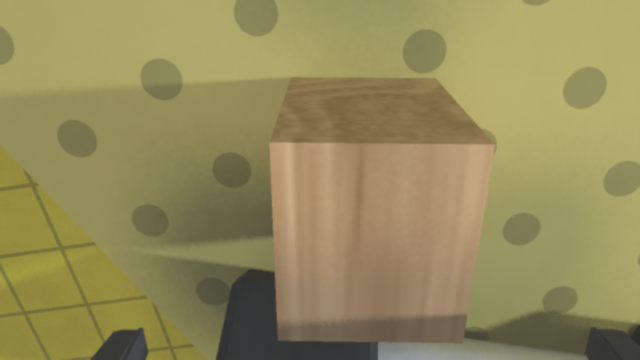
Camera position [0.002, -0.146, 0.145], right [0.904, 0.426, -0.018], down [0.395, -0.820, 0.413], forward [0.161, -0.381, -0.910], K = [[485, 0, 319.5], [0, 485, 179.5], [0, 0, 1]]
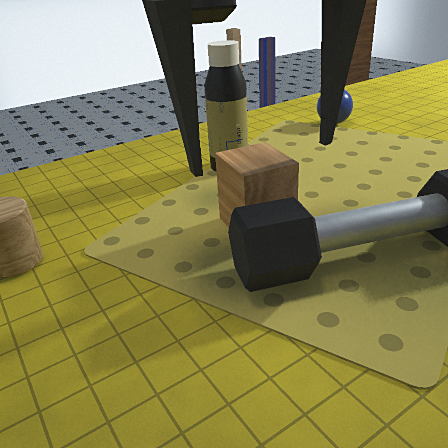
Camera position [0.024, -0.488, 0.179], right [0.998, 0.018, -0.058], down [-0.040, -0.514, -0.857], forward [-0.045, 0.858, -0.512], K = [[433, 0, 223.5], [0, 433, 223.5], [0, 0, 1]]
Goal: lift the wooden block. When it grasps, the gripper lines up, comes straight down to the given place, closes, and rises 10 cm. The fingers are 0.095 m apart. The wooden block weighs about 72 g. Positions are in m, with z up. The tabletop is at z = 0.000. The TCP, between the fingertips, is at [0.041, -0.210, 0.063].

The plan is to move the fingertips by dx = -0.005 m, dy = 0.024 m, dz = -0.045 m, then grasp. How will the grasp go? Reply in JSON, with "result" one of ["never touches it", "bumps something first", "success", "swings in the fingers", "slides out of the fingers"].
{"result": "success"}

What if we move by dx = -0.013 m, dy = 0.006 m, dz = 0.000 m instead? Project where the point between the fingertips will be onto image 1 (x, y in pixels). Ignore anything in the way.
[319, 297]

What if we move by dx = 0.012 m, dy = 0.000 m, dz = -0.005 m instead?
[411, 343]

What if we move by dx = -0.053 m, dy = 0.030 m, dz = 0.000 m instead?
[171, 114]

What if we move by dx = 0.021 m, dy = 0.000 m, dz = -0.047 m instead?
[413, 254]

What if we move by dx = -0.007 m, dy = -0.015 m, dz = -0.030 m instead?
[311, 293]
